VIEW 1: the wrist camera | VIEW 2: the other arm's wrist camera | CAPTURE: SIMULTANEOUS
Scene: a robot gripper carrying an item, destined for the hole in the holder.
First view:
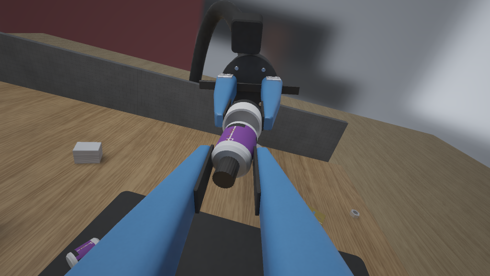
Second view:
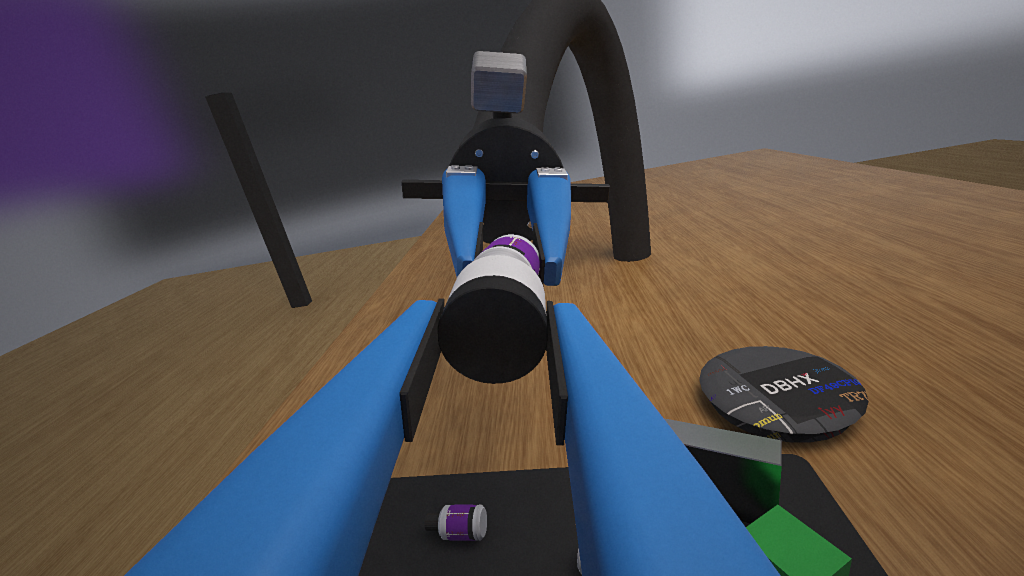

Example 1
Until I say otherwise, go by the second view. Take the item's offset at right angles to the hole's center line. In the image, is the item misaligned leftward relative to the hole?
Yes
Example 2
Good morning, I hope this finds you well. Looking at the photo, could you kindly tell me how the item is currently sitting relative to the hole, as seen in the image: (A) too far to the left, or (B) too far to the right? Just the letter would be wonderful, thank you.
A
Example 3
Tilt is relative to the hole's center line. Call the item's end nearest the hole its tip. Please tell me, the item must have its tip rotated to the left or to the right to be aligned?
To the right.
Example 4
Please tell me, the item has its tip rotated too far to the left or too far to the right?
Too far to the left.
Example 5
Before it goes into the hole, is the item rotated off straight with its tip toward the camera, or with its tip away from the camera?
It's rotated with its tip toward the camera.
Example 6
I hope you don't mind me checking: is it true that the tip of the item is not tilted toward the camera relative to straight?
No
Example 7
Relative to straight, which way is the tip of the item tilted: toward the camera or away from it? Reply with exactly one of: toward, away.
toward
